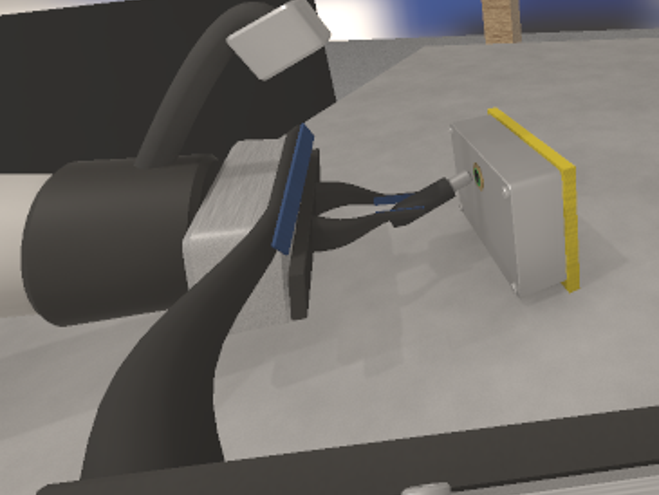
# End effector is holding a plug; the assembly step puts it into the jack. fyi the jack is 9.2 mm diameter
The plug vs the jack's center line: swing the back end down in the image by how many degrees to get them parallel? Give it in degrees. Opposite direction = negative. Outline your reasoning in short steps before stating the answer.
Leading end at [470, 175]
50 mm back along its center line: [393, 219]
If it were straight, that would be at [385, 197]
The difference has a component of 23.1 px down in the image
At about 1.78 px/mm, that's 23.1 / 1.78 = 13.0 mm
Its back end leans asin(13.0 / 50) = 15° that way, so its leading end points up in the image
So: -15

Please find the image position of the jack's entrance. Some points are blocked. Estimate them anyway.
[477, 176]

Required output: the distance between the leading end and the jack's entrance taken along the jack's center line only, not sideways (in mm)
2.7 mm

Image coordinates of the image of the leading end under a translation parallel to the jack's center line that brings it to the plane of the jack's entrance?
[474, 174]
